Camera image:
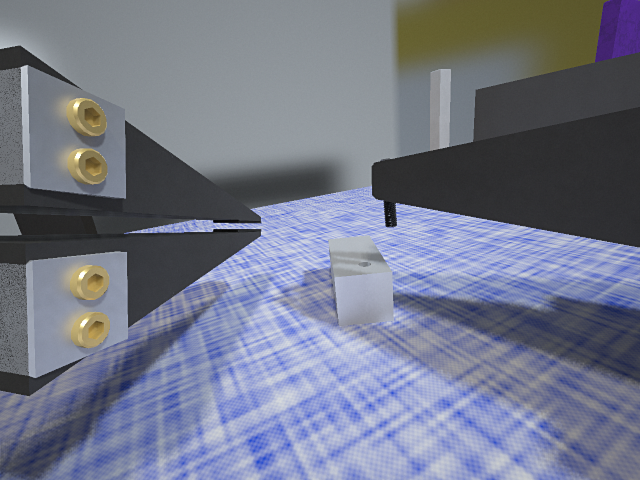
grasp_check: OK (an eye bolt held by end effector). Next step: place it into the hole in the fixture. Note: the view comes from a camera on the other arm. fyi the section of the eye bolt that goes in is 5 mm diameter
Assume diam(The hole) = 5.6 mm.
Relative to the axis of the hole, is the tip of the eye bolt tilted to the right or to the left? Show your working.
Tip at [391, 225]
20 mm back along its center line: [387, 177]
If it were straight, that would be at [389, 176]
The difference has a component of 2.2 px to the left
At about 2.64 px/mm, that's 2.2 / 2.64 = 0.8 mm
Its tail end leans asin(0.8 / 20) = 2° that way, so its tip points to the right
Answer: Right

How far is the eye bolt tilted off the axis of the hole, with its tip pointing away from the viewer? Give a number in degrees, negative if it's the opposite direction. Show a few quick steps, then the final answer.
If it were straight, the eye bolt would be seen about 74° from end-on
It's seen about 69° from end-on
Its tail end leans 74 - 69 = 5° toward the viewer, so its tip points away from the viewer
Answer: 5

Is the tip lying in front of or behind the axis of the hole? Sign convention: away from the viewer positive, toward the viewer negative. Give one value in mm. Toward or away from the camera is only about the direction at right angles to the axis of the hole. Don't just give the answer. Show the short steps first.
Tip at [391, 225], hole at [364, 264]
Gap along the axis ≈ 19.0 mm
Pushed straight in, it lands at [392, 268]
Its miss has a component of 4.3 px toward the viewer
Scale that way ≈ 0.89 px/mm
Offset = 4.3 / 0.89 = 4.8 mm
Answer: -4.8

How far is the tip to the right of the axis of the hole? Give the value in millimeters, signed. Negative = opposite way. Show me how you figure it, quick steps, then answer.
Tip at [391, 225], hole at [364, 264]
Gap along the axis ≈ 19.0 mm
Pushed straight in, it lands at [392, 268]
Its miss has a component of 27.5 px to the right
Scale that way ≈ 2.31 px/mm
Offset = 27.5 / 2.31 = 11.9 mm
Answer: 11.9

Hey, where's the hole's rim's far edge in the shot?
[364, 261]

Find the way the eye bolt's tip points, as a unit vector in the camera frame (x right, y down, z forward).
[0.16, 0.92, 0.37]
